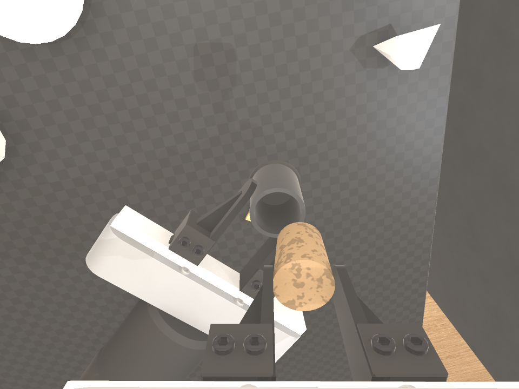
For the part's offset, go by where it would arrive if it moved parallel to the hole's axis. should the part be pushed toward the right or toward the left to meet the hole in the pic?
toward the left
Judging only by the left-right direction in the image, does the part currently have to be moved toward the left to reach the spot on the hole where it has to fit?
Yes
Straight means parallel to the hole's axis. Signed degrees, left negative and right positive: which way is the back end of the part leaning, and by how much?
-3.0°
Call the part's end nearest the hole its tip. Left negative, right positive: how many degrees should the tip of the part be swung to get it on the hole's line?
-3.0°
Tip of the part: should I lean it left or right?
Left.
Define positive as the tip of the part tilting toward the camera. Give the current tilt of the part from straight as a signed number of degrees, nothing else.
-2.6
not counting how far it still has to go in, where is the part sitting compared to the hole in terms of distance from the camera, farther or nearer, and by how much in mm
farther, 8.3 mm
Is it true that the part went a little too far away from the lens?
Yes
